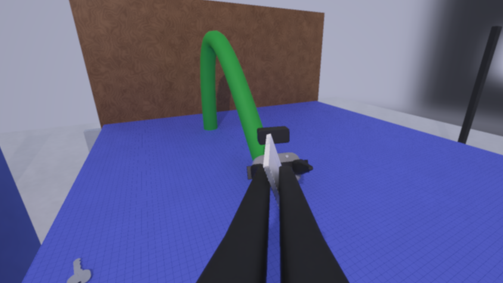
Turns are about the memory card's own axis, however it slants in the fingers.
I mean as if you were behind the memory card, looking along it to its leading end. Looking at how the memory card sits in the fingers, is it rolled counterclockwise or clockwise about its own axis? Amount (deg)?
18° counterclockwise
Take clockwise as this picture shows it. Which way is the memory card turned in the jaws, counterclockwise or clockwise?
Counterclockwise
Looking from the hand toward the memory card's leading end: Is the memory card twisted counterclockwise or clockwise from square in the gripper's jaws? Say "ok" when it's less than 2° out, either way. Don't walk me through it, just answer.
Counterclockwise
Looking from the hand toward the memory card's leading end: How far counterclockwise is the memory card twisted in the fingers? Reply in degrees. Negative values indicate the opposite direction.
18
